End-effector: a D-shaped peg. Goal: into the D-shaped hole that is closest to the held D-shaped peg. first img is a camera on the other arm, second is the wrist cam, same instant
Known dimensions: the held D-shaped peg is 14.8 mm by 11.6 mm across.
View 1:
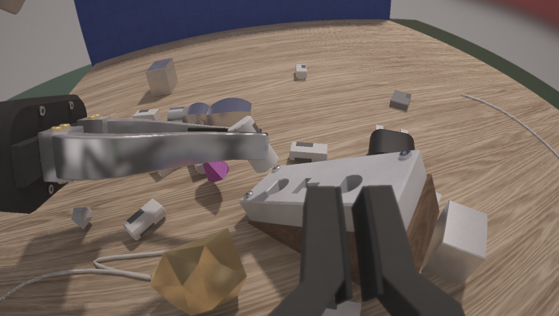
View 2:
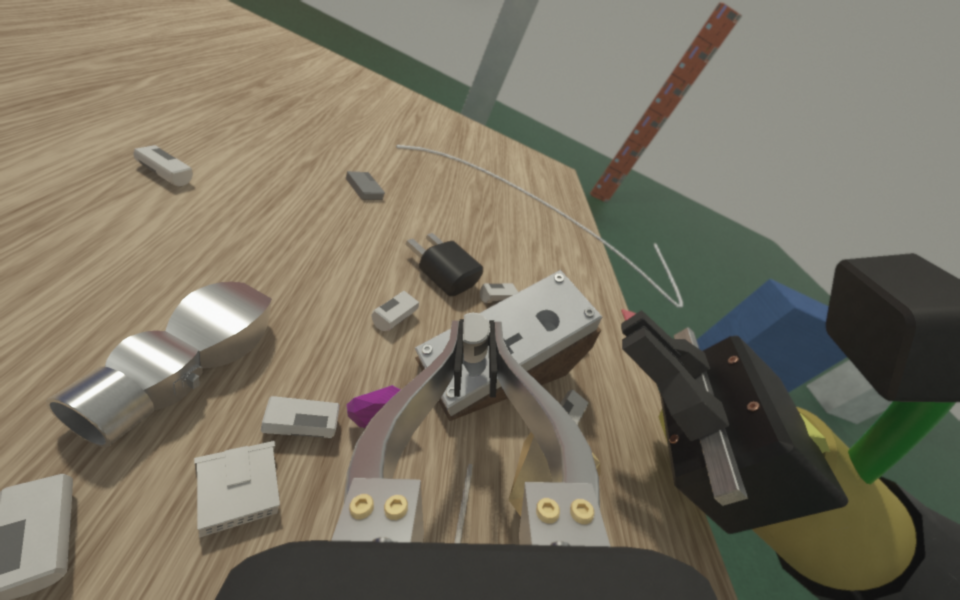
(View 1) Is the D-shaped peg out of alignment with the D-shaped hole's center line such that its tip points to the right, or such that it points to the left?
right

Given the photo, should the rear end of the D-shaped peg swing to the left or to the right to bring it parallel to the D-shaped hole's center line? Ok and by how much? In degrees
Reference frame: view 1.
5.0 degrees right

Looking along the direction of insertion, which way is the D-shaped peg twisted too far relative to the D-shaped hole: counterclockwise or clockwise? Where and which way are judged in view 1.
clockwise

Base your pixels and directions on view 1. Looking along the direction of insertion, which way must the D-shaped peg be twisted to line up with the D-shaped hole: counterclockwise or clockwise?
counterclockwise

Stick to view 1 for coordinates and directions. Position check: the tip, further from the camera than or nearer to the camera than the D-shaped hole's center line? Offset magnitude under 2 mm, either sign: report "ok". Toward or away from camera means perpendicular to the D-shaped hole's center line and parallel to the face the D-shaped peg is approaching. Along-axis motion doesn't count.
ok

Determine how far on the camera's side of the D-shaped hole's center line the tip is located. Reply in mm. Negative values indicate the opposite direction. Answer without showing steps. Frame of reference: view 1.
1.1

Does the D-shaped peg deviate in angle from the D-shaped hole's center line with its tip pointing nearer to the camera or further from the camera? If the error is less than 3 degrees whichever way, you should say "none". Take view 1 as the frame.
further

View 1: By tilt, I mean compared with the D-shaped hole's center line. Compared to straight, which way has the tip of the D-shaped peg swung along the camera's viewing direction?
Away from the camera
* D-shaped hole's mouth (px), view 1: (276,186)
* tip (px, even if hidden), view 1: (267,165)
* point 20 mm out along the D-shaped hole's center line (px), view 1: (259,157)
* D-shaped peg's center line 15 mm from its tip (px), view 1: (252,143)
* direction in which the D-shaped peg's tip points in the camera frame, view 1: [0.52, 0.77, 0.37]
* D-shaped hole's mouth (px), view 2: (472,362)
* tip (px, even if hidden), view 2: (473,349)
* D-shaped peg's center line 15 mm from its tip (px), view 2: (473,338)
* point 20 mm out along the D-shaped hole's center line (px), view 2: (469,346)
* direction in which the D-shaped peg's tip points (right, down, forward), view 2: [-0.02, 0.45, 0.89]
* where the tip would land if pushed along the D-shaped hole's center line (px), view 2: (474,360)
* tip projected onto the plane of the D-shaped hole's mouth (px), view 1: (279,185)
